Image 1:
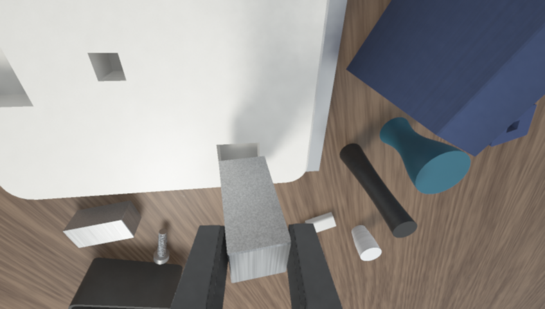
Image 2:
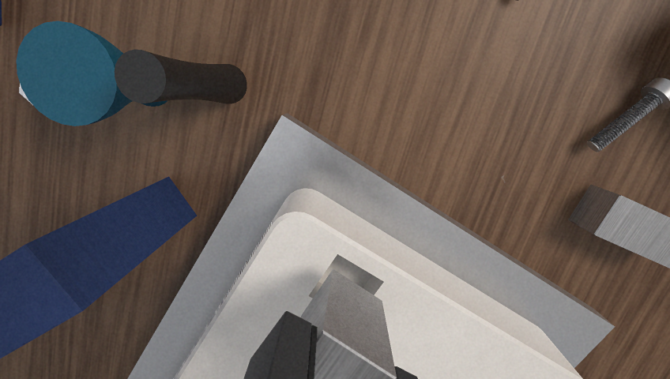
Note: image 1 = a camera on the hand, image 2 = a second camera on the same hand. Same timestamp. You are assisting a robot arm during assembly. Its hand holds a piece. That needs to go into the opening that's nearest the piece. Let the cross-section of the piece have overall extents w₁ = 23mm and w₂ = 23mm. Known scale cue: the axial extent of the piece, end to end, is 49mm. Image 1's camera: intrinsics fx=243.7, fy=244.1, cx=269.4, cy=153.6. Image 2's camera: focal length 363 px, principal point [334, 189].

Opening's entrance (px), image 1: [239, 161]
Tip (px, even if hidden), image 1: [242, 174]
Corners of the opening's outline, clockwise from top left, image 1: [216, 144], [259, 142], [259, 175], [220, 178]
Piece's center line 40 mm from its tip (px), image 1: [255, 242]
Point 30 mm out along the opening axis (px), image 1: [240, 197]
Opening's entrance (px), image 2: [345, 288]
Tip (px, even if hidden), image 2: [341, 307]
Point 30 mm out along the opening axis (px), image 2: [346, 333]
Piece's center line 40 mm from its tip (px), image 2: [337, 368]
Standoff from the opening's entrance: 13.7 mm
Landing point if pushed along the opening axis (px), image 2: [341, 289]
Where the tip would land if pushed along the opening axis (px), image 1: [241, 159]
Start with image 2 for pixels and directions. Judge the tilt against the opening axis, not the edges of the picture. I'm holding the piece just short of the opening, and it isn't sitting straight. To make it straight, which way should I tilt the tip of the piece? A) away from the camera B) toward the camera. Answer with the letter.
B
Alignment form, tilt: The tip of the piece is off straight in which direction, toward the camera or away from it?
The tip is off straight by 8° away from the camera.
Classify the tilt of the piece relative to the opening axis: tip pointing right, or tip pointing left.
Right
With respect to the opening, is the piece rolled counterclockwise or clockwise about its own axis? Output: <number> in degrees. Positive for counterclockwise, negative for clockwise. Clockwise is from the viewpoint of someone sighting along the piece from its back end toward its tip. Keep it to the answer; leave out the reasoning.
0
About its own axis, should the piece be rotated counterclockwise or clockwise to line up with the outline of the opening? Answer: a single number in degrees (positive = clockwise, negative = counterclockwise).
0
